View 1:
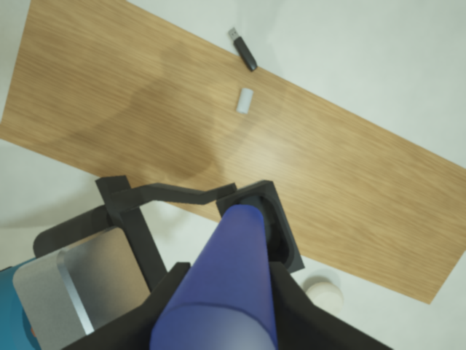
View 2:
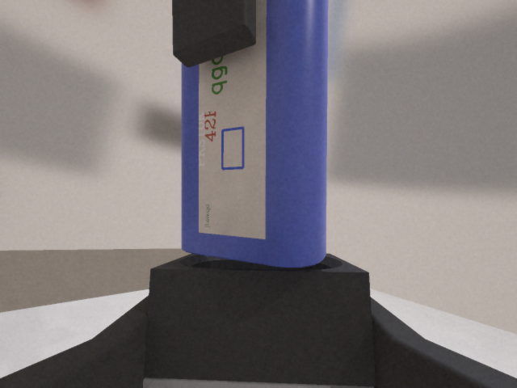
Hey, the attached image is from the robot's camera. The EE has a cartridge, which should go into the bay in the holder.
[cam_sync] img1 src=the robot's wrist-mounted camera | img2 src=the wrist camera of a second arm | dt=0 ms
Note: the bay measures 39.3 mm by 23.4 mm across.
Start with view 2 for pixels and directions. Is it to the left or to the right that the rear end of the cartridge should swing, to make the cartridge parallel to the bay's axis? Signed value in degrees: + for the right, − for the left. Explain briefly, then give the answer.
Tip at (250, 249)
30 mm back along its center line: (251, 125)
If it were straight, that would be at (251, 131)
The difference has a component of 0.4 px to the left
At about 3.98 px/mm, that's 0.4 / 3.98 = 0.1 mm
Its rear end leans asin(0.1 / 30) = 0° that way
So: 0
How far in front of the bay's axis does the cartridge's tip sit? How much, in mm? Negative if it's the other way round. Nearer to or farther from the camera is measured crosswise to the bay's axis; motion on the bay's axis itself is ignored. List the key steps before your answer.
View 2: tip at (250, 249), bay at (260, 259)
View 1: tip at (242, 240), bay at (260, 235)
Let g be the gap along the axis, d the offset away from view 2's camera, and s the offset to the right in view 2
s ≈ -2.5 mm
In view 2 it looks 2.4 mm out along the axis: 0.99 g + 0.15 d = 2.4
In view 1 it looks -8.8 mm across the axis (right is positive): 1.0 d - 0.05 s = -8.8
Solving: g = 3.8 mm, d = -8.9 mm
So: 8.9
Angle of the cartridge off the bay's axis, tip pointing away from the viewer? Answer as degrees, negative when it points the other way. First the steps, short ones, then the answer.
Tip at (250, 249)
30 mm back along its center line: (251, 125)
If it were straight, that would be at (251, 131)
The difference has a component of 7.3 px toward the viewer
At about 1.68 px/mm, that's 7.3 / 1.68 = 4.3 mm
Its rear end leans asin(4.3 / 30) = 8° that way, so its tip points away from the viewer
So: 8
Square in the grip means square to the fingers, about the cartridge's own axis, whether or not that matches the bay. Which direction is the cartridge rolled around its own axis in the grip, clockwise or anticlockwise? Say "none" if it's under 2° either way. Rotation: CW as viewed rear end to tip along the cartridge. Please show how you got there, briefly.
Across its tip, its midline runs from (194, 242) to (324, 258)
Square in the fingers, that would run from (193, 242) to (324, 258)
So it's rolled about 1° clockwise
So: none
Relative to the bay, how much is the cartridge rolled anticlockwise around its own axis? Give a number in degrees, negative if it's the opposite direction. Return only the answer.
-22
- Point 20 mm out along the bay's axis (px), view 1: (268, 250)
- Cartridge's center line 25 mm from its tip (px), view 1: (237, 267)
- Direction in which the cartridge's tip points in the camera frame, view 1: [0.12, -0.06, 0.99]
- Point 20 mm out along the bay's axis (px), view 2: (260, 188)
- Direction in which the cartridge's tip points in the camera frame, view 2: [0.00, 1.00, 0.01]
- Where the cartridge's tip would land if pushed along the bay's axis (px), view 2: (250, 265)
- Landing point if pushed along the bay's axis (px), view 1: (242, 238)
